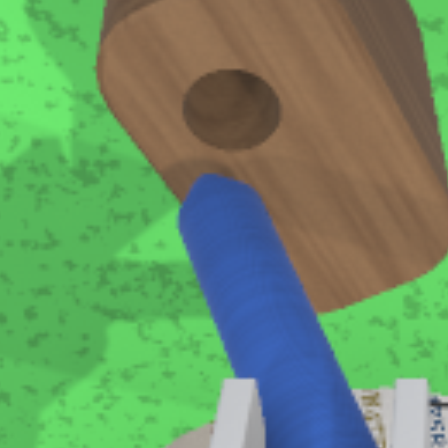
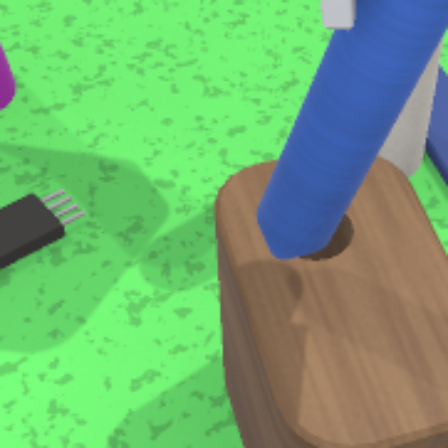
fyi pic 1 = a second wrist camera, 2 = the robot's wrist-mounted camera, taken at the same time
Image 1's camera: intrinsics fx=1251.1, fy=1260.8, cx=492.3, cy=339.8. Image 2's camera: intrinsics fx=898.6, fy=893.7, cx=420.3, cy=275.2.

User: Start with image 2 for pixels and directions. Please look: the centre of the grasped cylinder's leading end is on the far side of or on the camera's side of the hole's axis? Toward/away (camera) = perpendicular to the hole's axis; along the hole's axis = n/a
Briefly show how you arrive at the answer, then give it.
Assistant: Image 2: tip at x=281, y=249, hole at x=313, y=229
Image 1: tip at x=208, y=186, hole at x=232, y=111
Let g be the gap along the axis, d the offset away from image 2's camera, and s the offset to the right in image 2
s ≈ -4.3 mm
In image 2 it looks -3.0 mm out along the axis: 0.65 g + 0.76 d + 0.02 s = -3.0
In image 1 it looks 9.1 mm out along the axis: 0.56 g - 0.81 d - 0.16 s = 9.1
Solving: g = 4.2 mm, d = -7.5 mm
Final answer: Camera's side
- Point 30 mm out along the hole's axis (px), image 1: x=231, y=277
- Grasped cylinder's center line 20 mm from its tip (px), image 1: x=252, y=289
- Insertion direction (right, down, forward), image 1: [-0.14, -0.70, 0.70]
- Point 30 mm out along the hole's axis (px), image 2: x=325, y=70
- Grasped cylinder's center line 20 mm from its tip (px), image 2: x=328, y=154
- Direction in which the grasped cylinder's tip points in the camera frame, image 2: [-0.40, 0.56, 0.73]
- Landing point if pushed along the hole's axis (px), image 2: x=281, y=267
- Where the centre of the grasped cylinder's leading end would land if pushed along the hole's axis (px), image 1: x=208, y=165
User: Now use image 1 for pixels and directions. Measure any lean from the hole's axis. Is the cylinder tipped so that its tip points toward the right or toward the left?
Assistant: Its tip points toward the left.
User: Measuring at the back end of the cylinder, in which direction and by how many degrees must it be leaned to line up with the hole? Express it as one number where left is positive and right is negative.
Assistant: +15°
